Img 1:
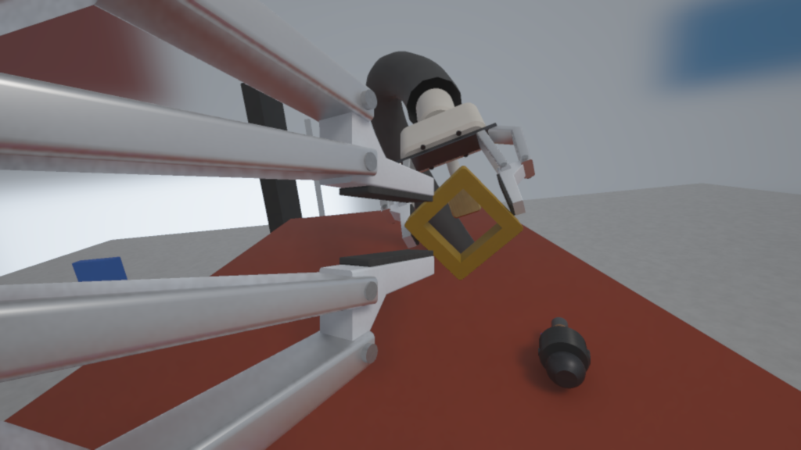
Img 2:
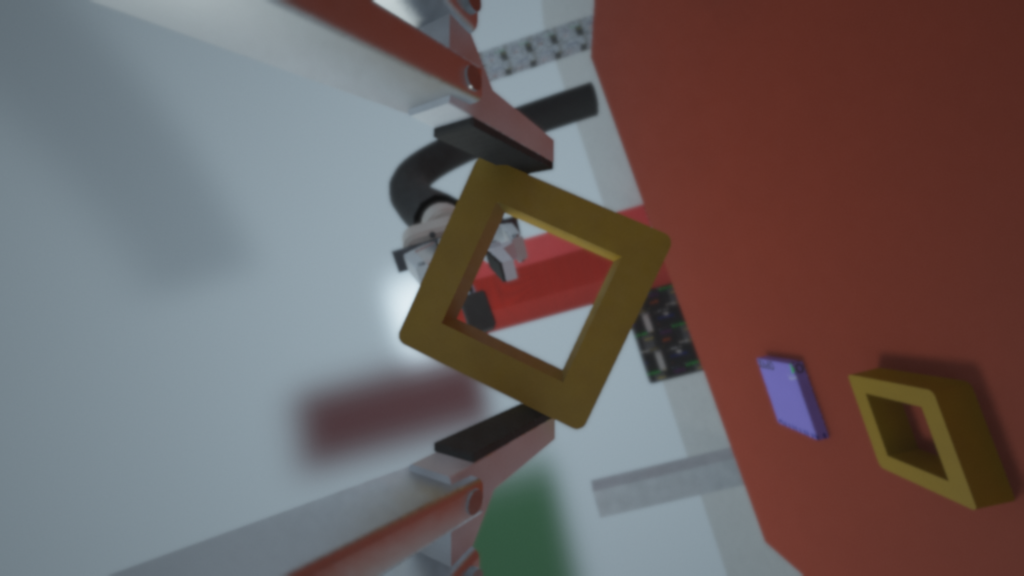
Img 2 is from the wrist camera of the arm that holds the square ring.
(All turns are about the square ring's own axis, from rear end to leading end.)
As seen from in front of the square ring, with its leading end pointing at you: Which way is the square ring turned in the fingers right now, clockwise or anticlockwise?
anticlockwise
